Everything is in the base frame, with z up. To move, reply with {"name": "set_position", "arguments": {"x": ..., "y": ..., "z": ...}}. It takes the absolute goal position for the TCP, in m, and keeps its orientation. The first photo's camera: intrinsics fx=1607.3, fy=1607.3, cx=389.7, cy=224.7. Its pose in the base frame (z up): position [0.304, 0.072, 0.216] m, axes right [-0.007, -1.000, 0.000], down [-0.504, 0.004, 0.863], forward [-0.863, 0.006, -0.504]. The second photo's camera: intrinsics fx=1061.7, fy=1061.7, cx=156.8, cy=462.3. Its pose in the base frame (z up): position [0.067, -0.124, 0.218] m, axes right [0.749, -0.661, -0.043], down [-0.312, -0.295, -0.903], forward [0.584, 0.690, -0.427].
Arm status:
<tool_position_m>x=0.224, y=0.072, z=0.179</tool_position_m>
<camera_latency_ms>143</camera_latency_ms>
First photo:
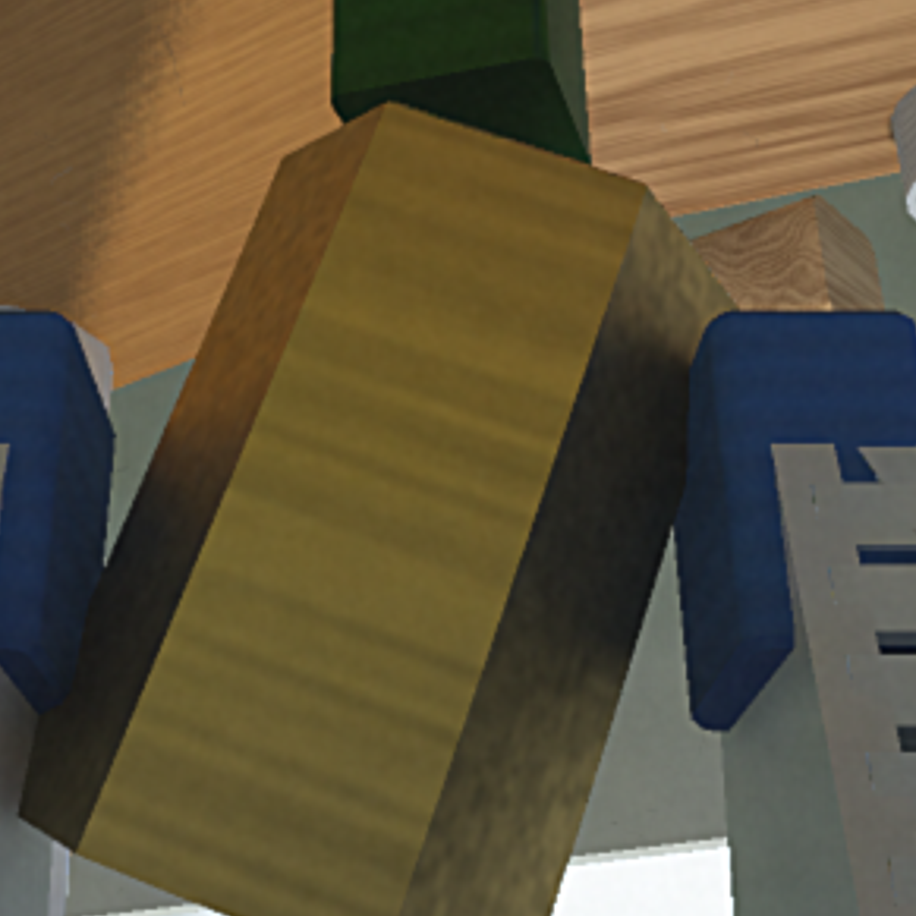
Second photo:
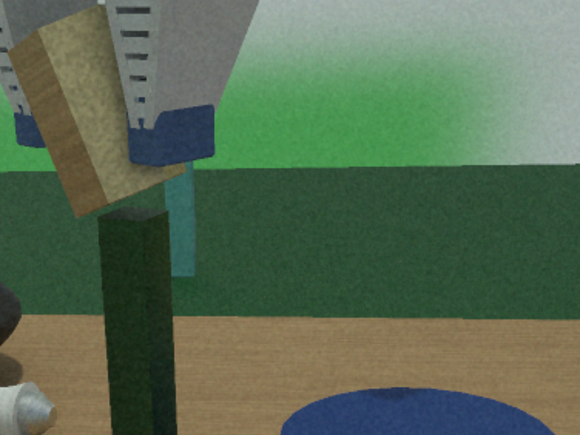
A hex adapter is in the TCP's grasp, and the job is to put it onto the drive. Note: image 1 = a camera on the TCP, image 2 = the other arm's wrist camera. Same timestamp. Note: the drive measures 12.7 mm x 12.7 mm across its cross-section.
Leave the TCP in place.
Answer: {"name": "set_position", "arguments": {"x": 0.224, "y": 0.072, "z": 0.179}}
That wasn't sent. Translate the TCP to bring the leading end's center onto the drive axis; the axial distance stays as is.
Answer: {"name": "set_position", "arguments": {"x": 0.226, "y": 0.074, "z": 0.179}}
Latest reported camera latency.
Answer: 143 ms
